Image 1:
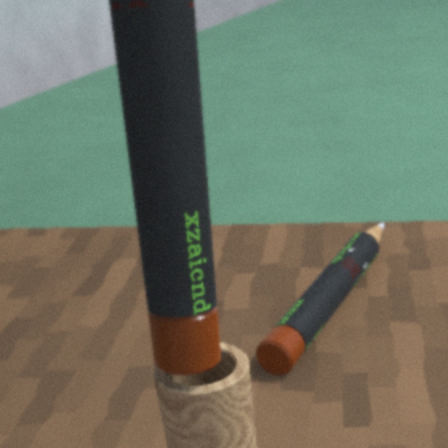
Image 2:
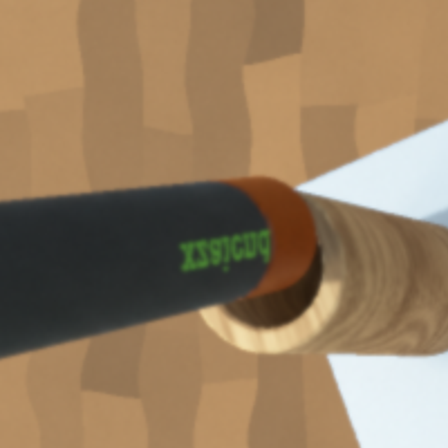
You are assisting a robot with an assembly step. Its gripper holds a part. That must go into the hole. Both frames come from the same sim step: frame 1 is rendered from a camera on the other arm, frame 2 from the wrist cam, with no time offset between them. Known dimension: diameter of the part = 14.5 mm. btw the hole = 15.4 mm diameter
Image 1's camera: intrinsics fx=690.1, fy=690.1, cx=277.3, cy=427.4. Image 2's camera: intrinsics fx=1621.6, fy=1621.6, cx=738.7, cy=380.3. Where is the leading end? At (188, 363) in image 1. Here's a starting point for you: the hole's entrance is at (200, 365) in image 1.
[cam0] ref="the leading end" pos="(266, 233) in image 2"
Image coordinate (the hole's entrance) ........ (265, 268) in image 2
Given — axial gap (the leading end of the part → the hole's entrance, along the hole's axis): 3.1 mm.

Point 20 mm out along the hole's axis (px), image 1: (189, 283)
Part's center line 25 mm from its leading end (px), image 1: (176, 248)
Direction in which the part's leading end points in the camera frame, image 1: [0.03, 0.88, 0.47]
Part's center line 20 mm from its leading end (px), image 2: (183, 247)
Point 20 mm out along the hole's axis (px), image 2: (183, 257)
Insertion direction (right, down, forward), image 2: [0.19, 0.00, 0.98]
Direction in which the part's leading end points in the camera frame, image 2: [0.19, -0.17, 0.97]
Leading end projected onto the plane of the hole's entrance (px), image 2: (277, 235)
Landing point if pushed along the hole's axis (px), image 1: (190, 375)

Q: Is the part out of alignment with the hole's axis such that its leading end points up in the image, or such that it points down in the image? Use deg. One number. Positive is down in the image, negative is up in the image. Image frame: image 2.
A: -9

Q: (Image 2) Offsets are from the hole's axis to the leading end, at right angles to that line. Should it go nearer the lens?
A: No

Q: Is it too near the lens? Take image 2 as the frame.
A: Yes

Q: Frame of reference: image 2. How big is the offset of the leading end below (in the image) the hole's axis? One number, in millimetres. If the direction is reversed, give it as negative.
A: -4

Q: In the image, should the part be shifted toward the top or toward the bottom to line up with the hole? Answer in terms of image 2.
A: Toward the bottom
